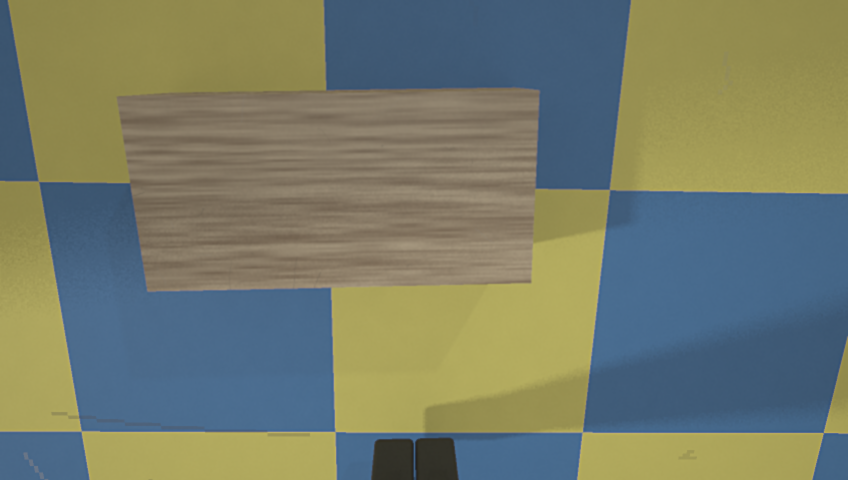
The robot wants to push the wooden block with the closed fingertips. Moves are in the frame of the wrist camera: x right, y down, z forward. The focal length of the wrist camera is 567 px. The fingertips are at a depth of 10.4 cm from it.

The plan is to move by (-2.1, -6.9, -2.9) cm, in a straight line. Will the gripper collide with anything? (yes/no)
yes
